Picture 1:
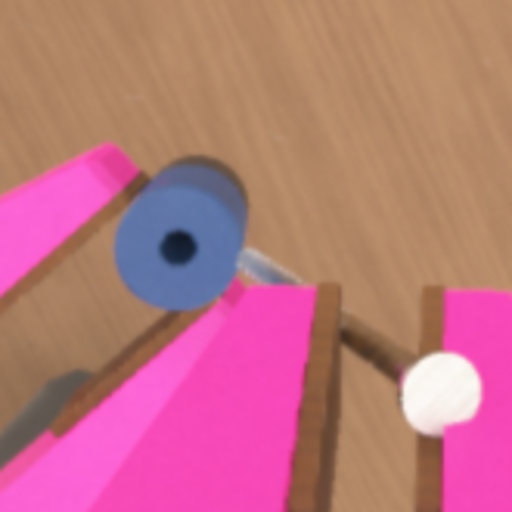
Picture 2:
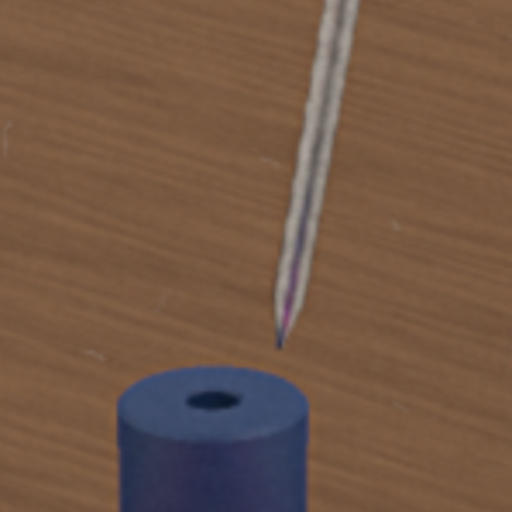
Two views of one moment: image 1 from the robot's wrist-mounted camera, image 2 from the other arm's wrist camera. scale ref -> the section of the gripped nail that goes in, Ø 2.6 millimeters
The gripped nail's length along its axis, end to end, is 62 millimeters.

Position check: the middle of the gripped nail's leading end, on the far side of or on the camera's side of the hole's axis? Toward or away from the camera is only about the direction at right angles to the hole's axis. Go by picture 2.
Far side
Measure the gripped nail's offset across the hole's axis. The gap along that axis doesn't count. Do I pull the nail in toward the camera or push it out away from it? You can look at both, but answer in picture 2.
Pull it in toward the camera, 4.6 mm.
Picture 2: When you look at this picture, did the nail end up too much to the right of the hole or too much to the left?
right
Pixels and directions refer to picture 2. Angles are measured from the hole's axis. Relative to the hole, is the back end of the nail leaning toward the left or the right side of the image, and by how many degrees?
Toward the right side, 10 degrees
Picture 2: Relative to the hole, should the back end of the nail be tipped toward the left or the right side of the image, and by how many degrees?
Toward the left side, 10 degrees
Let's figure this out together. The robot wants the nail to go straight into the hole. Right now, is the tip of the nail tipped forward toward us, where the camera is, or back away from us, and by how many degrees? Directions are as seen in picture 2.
Forward toward us, 10 degrees.
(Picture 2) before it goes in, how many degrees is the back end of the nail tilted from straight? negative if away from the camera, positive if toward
-10°
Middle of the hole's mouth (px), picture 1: (178, 248)
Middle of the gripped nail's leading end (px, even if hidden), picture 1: (240, 254)
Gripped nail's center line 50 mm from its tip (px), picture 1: (387, 356)
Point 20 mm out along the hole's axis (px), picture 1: (164, 280)
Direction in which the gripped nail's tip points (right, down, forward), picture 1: [-0.36, -0.04, 0.93]
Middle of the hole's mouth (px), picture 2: (213, 398)
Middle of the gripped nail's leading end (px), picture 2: (279, 348)
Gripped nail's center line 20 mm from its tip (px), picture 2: (328, 75)
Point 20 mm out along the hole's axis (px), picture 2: (211, 119)
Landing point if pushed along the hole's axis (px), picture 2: (279, 374)
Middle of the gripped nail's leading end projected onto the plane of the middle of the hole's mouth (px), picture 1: (240, 251)
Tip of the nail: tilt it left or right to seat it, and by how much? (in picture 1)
Right by 14°
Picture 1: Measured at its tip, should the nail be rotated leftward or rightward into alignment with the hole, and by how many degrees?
Rightward, 14°
